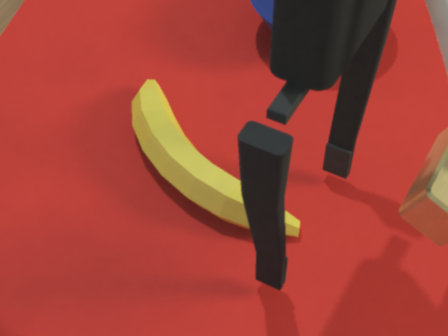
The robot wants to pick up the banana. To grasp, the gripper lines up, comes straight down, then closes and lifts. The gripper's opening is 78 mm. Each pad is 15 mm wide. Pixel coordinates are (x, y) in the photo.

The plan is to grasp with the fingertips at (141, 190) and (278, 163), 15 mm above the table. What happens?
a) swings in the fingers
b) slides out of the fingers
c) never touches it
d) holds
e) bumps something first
b
